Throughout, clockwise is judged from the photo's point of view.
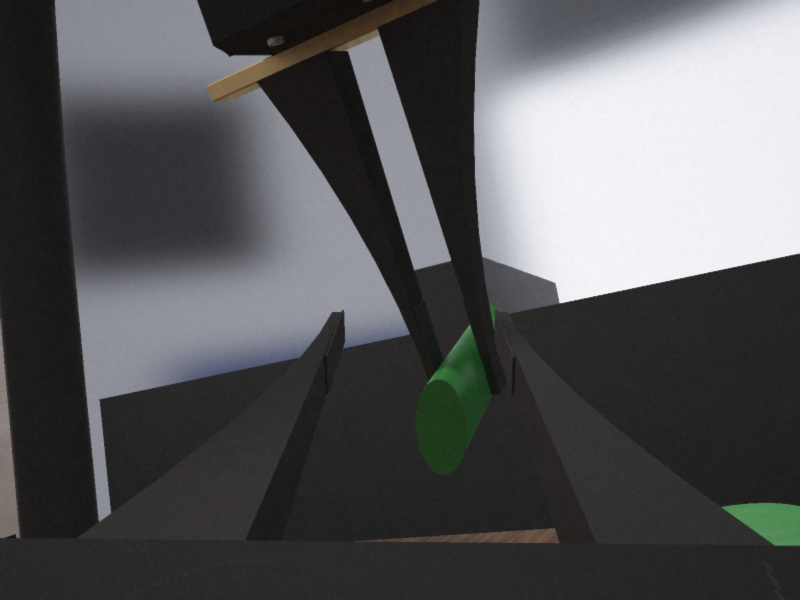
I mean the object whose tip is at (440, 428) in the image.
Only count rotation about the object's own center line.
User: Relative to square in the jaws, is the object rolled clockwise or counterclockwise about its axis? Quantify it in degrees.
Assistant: clockwise, 16 degrees
